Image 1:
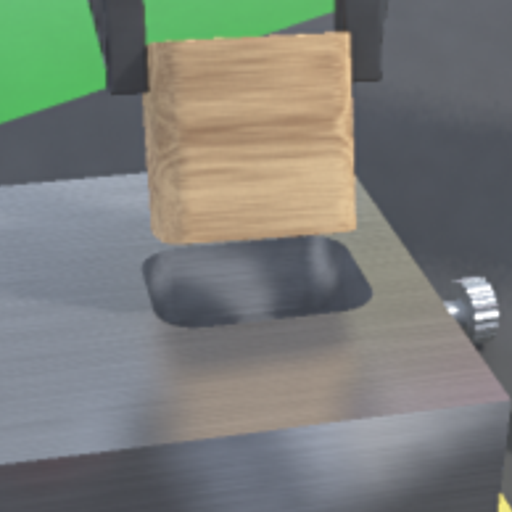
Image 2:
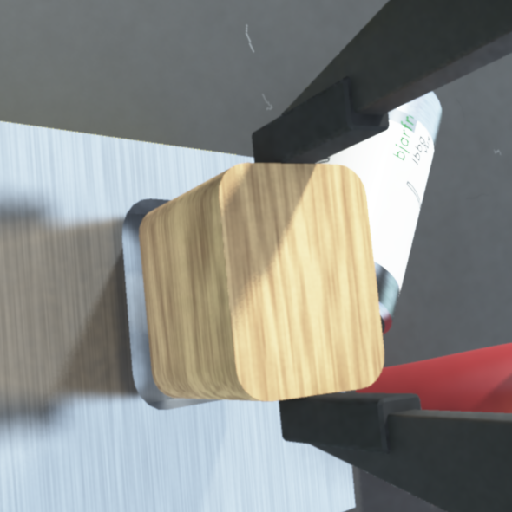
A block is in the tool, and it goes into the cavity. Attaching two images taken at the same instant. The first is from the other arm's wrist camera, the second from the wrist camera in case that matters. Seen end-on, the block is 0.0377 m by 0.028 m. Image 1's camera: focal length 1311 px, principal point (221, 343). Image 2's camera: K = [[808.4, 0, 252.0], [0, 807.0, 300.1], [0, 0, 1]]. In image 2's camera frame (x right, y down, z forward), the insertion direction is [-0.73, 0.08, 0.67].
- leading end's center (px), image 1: (251, 231)
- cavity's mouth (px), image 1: (254, 278)
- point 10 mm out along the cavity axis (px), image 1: (254, 233)
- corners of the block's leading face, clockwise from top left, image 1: (148, 231), (325, 218), (363, 231), (166, 245)
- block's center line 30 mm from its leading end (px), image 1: (243, 76)
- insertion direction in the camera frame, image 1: [0.02, 0.86, 0.51]
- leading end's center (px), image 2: (210, 299)
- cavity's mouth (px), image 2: (189, 302)
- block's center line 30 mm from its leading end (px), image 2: (284, 283)
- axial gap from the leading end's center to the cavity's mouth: 9.2 mm
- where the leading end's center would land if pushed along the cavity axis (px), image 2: (179, 303)
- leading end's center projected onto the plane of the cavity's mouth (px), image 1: (251, 272)

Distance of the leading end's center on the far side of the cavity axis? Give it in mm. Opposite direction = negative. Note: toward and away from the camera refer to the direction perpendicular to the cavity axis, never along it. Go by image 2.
-2.9

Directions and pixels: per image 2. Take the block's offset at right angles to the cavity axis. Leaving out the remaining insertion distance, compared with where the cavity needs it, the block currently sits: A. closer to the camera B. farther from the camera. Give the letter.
A

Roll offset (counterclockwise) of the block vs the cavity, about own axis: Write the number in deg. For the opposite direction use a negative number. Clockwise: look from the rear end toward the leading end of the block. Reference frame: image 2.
0

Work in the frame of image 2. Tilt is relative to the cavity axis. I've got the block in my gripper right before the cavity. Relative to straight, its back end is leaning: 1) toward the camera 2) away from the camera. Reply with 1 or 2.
1

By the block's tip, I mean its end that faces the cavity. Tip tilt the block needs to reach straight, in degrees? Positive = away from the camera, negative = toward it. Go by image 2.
-20°
